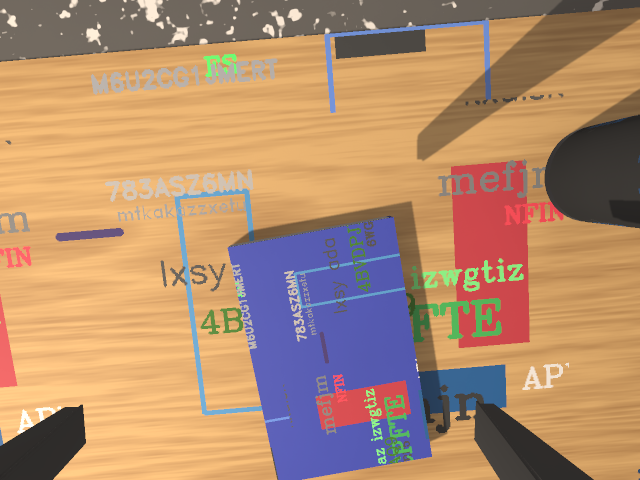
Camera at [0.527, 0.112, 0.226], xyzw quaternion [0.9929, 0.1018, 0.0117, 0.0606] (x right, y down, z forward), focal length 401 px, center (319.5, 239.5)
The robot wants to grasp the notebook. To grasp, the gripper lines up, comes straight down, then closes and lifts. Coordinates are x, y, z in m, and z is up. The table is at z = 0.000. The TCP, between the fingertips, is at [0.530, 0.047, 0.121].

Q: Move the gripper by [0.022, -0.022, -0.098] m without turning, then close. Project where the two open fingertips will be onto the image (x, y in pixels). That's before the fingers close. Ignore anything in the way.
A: [227, 362] and [432, 360]

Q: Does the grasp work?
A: No.
